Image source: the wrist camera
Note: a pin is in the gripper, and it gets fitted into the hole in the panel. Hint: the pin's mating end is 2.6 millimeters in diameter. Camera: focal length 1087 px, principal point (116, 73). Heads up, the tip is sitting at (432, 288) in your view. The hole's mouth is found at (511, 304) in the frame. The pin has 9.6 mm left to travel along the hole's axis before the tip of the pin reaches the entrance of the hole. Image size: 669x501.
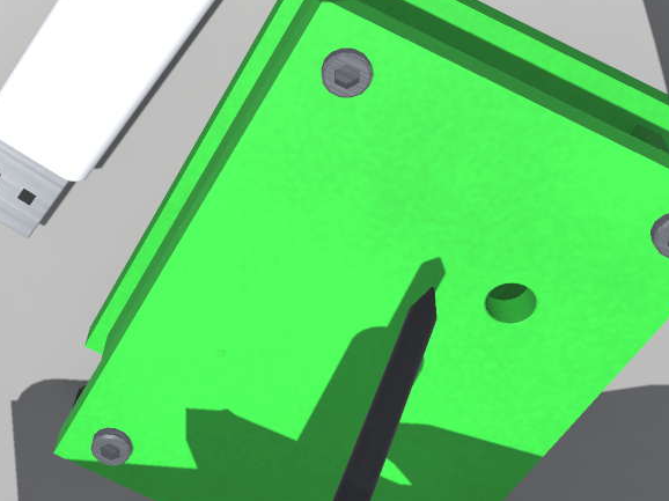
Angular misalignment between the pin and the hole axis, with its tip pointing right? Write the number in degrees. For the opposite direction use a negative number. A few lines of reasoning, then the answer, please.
Tip at (432, 288)
20 mm back along its center line: (374, 442)
If it were straight, that would be at (458, 439)
The difference has a component of 84.3 px left
At about 12.77 px/mm, that's 84.3 / 12.77 = 6.6 mm
Its tail end leans asin(6.6 / 20) = 19° that way, so its tip points right
Answer: 19
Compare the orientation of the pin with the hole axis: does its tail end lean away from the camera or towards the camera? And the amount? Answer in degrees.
Away, 1°
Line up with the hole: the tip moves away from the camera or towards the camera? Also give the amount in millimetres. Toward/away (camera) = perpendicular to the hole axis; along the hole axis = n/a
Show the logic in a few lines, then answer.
Tip at (432, 288), hole at (511, 304)
Gap along the axis ≈ 9.6 mm
Pushed straight in, it lands at (423, 233)
Its miss has a component of 84.2 px towards the camera
Scale that way ≈ 8.09 px/mm
Offset = 84.2 / 8.09 = 10.4 mm
Answer: Away, 10.4 mm
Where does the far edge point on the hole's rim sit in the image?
(515, 323)
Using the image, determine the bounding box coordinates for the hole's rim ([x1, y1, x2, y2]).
[485, 284, 536, 324]
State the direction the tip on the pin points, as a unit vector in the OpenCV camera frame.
[0.46, -0.48, 0.75]
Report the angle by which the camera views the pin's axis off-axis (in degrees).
42°
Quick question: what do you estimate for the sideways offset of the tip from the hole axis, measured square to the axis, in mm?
12.6 mm
